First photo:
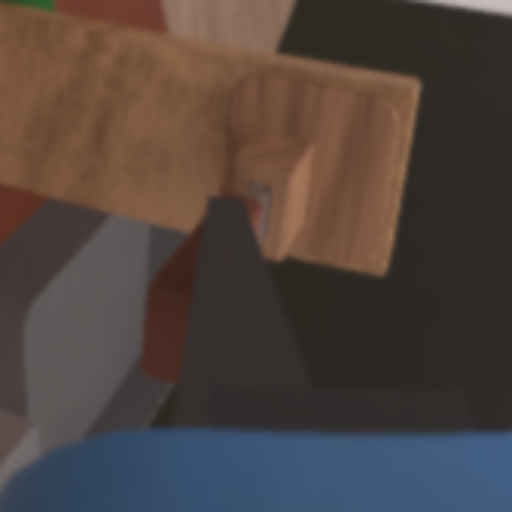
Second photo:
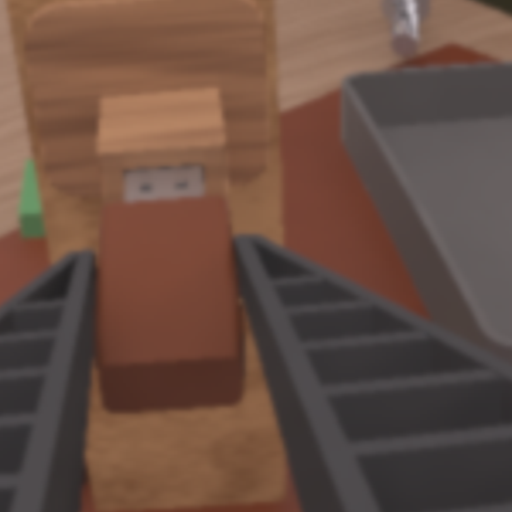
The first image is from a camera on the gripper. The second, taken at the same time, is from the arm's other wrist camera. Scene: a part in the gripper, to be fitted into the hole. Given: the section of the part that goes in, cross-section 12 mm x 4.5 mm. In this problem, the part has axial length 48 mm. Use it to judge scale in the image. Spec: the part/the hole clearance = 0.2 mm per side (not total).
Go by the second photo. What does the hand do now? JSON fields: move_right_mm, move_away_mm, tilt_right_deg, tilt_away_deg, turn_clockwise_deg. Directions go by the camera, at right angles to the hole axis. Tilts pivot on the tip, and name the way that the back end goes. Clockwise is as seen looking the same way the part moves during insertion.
{"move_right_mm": 0.0, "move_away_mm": 0.0, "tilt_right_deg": 0, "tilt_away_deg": 0, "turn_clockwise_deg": 0}
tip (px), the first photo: (256, 213)
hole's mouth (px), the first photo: (256, 212)
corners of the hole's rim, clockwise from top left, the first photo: (247, 181), (272, 186), (265, 243), (241, 237)
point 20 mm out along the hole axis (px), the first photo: (225, 257)
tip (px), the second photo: (164, 181)
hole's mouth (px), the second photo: (164, 180)
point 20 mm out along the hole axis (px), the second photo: (166, 251)
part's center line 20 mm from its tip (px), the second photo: (166, 252)
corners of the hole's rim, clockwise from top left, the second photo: (122, 169), (203, 163), (205, 191), (126, 197)
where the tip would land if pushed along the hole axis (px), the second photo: (164, 180)
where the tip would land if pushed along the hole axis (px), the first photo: (256, 212)

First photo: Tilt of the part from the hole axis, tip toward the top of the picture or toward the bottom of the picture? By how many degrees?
0°

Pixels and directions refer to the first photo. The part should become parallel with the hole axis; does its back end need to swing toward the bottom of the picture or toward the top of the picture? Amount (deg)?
0°

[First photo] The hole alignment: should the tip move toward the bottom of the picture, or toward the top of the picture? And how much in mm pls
0 mm
